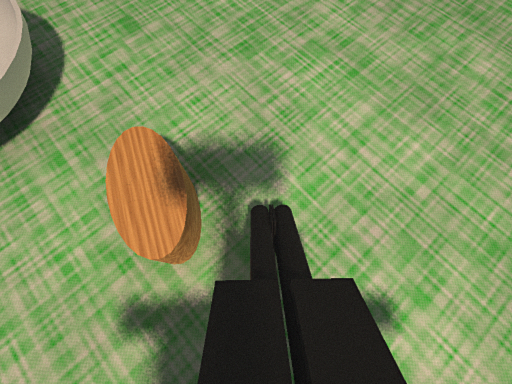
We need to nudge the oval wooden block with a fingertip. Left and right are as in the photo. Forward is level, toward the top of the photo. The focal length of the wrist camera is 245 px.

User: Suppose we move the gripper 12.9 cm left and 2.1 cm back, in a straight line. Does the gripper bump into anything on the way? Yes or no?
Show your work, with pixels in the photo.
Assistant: Path of the gripper's tip: [270, 221] to [20, 262]
Height above the table: 1.4 cm to 1.4 cm
After 3.1 cm, a finger hits the oval wooden block at [193, 222].
Answer: Yes

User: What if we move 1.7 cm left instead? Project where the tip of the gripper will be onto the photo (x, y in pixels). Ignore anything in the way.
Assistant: [240, 221]

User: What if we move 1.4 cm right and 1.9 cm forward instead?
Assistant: [293, 189]

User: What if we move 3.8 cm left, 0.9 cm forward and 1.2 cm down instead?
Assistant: [206, 210]

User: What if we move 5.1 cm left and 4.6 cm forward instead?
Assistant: [185, 147]

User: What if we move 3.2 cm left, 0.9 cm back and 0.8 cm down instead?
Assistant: [212, 239]

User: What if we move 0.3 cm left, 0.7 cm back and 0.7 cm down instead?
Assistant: [265, 235]
